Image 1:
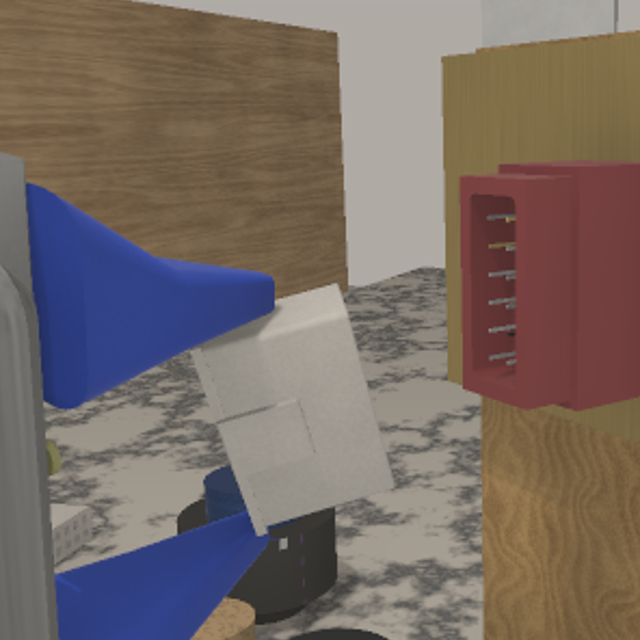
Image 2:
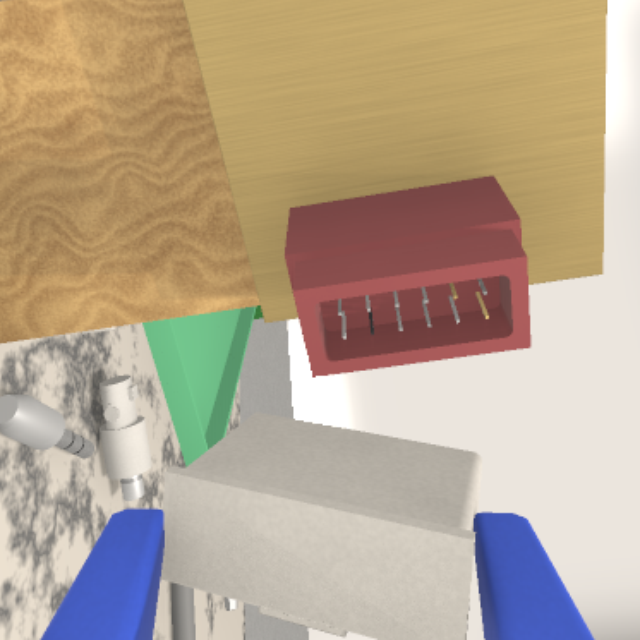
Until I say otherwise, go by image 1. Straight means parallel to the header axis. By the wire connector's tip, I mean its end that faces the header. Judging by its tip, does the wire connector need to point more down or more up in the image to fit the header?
down

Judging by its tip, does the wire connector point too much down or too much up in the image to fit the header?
up

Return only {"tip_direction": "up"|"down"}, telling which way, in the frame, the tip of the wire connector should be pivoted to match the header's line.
{"tip_direction": "down"}

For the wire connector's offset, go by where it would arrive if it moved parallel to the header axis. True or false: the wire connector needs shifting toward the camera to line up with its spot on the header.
False

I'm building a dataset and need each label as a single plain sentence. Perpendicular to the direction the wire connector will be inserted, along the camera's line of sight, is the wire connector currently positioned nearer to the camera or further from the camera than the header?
It is positioned nearer to the camera.

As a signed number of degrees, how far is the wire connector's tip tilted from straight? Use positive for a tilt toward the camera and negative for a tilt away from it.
+28°

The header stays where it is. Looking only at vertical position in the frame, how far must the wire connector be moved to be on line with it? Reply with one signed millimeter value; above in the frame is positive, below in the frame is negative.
+14.8 mm

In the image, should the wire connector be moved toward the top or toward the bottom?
Top
